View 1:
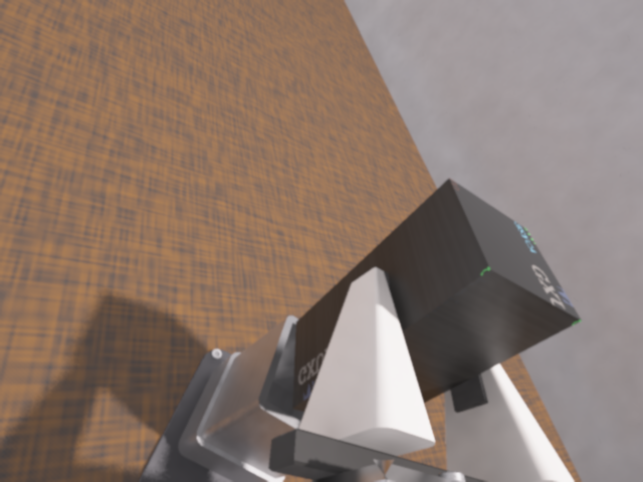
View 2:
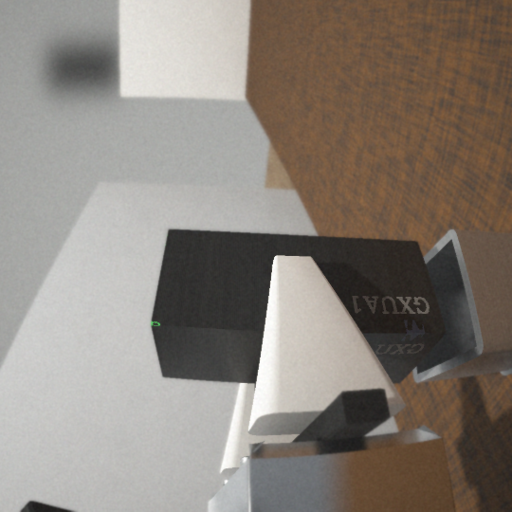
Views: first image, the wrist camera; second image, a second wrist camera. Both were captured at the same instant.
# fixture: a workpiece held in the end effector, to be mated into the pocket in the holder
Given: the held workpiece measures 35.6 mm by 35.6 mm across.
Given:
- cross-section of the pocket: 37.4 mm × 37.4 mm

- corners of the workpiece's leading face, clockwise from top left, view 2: [417, 241], [446, 332], [400, 383], [384, 301]
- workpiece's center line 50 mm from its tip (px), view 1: [422, 309]
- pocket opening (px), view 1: [316, 380]
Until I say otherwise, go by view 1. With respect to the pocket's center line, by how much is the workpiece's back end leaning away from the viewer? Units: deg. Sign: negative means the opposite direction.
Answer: 0
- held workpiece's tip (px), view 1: [332, 373]
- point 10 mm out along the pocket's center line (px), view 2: [413, 311]
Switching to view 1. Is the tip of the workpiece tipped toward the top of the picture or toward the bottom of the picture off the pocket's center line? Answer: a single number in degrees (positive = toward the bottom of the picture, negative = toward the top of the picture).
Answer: 5
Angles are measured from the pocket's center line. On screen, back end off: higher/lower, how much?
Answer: Higher, 5°
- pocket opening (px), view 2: [435, 311]
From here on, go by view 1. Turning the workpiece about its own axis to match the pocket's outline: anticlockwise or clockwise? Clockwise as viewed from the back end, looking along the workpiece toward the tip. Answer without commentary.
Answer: clockwise
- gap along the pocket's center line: 11 mm
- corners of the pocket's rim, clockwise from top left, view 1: [292, 322], [356, 364], [343, 446], [266, 401]
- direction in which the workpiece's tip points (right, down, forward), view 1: [-0.56, 0.61, 0.56]
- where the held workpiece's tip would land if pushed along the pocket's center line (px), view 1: [316, 383]
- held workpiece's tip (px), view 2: [411, 314]
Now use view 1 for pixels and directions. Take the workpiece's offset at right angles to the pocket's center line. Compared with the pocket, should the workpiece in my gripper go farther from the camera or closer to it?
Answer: It should go farther from the camera.
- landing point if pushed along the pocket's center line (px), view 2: [436, 313]
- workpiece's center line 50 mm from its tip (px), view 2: [271, 311]
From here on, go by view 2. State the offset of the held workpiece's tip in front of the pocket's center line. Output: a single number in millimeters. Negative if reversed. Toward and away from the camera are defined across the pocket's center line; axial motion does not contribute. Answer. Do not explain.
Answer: 0
